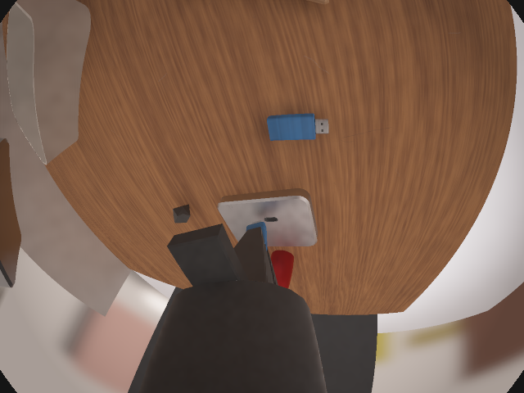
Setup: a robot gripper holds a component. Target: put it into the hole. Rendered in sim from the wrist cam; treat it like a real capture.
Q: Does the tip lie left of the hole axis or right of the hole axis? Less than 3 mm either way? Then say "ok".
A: Left
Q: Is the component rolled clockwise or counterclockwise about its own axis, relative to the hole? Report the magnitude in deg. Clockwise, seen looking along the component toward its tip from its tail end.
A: Hard to tell from this view: somewhere between 13° clockwise and 19° counterclockwise. I'd look again from closer, or from another side.
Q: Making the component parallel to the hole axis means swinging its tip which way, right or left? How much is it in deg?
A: 9° right
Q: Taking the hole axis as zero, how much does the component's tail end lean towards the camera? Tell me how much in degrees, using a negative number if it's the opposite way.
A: 23
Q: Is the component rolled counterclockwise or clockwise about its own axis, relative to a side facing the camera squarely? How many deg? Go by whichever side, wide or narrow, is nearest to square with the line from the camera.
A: Can't tell exactly from this view: somewhere between 4° clockwise and 28° counterclockwise. A closer look or another angle would help.
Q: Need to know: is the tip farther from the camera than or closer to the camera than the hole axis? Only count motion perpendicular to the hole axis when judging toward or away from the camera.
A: Farther
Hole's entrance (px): [270, 219]
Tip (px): [256, 222]
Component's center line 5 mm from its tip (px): [256, 226]
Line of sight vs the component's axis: 30°
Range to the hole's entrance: 14.2 cm
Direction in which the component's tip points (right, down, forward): [0.00, -0.37, 0.93]
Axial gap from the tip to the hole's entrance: 4 mm
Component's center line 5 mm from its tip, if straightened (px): [254, 227]
